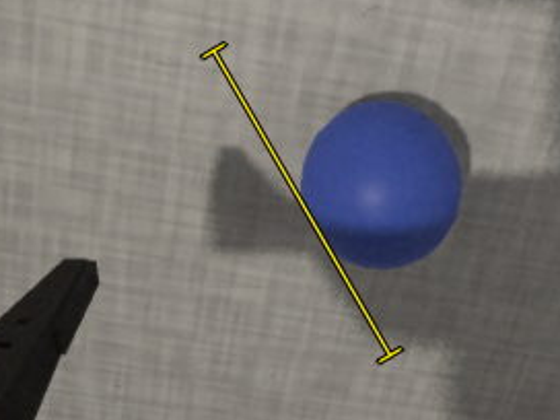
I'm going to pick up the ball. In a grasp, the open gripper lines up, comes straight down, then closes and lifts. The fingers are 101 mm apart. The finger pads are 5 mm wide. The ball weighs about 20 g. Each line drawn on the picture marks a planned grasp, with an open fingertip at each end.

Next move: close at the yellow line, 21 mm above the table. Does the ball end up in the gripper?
No.
